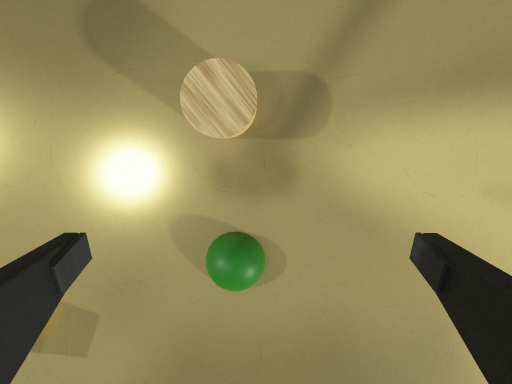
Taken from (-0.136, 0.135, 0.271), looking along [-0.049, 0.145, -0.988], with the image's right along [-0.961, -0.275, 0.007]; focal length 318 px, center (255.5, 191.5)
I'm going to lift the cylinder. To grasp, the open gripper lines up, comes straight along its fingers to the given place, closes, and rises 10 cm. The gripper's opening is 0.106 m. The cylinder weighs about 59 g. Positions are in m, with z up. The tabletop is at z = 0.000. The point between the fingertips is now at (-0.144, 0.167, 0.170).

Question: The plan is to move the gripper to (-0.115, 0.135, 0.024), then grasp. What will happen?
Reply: A finger catches its edge, and pushes it aside.

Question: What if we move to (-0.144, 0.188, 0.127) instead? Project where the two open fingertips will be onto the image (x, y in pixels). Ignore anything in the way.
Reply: (126, 257) and (352, 257)

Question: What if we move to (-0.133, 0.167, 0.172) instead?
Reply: (51, 238) and (382, 238)

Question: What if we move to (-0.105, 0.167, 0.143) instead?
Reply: (25, 198) and (287, 198)

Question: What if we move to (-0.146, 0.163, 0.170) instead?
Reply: (95, 234) and (418, 235)

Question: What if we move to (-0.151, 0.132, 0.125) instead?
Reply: (170, 146) and (402, 147)

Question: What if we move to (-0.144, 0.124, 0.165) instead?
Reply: (124, 117) and (449, 118)

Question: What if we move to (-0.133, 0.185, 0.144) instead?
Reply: (87, 257) and (341, 257)

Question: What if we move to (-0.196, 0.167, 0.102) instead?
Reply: (246, 230) and (439, 230)
